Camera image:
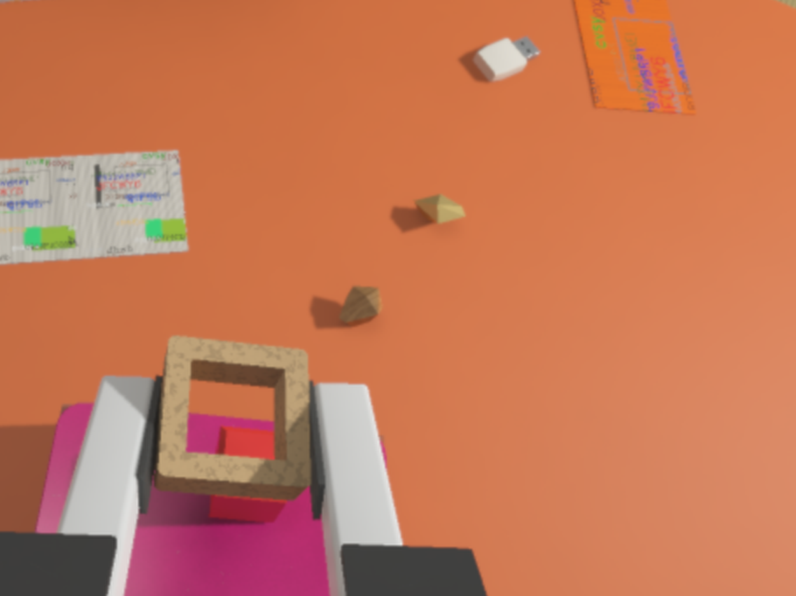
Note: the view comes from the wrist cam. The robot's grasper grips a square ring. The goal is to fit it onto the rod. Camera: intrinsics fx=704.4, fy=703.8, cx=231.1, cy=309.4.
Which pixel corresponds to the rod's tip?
(253, 461)

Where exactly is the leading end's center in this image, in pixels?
(228, 426)

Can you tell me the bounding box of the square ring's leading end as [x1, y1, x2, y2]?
[152, 356, 297, 501]

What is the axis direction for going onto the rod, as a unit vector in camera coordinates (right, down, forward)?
[-0.07, 0.46, 0.88]

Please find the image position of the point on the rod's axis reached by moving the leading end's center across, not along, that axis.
(273, 408)

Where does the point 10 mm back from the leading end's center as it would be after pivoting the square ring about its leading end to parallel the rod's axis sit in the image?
(231, 412)

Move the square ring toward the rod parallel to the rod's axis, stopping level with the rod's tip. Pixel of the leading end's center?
(217, 476)

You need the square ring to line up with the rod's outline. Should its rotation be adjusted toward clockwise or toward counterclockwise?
It should be adjusted toward clockwise.

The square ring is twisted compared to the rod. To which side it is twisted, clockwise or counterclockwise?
Counterclockwise

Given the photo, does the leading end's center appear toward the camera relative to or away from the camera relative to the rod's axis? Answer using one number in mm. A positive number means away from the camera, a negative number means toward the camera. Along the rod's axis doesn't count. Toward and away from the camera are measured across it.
-8

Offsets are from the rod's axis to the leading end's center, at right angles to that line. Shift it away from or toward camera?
Away

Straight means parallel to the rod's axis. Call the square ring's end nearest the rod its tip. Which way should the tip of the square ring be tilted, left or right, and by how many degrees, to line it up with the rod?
Right, 5.2 degrees

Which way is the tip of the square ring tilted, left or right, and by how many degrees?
Left, 5.2 degrees

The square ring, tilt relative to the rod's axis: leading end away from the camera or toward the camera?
Toward

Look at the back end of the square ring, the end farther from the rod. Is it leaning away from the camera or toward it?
Away
